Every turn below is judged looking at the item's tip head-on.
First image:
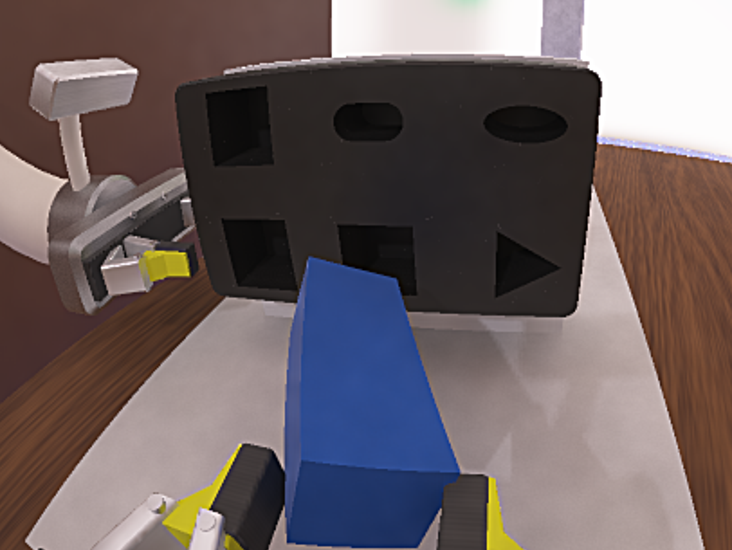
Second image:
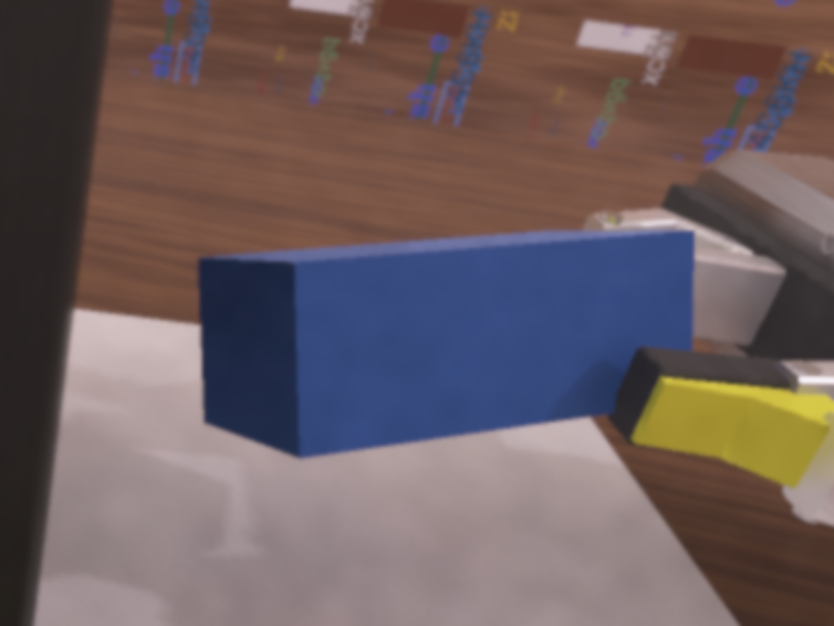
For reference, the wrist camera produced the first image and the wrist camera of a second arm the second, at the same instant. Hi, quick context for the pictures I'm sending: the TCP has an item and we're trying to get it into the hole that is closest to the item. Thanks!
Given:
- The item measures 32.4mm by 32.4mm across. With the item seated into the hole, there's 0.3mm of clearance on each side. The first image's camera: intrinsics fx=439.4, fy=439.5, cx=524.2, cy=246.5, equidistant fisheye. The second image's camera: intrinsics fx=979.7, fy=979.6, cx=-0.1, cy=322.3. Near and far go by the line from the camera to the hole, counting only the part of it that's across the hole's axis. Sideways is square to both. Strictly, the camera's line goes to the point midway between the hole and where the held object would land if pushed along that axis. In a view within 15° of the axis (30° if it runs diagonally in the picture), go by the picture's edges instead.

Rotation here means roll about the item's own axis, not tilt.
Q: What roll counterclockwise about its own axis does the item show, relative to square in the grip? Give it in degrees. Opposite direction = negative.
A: 23.5
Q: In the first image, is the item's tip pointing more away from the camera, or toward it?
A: Away
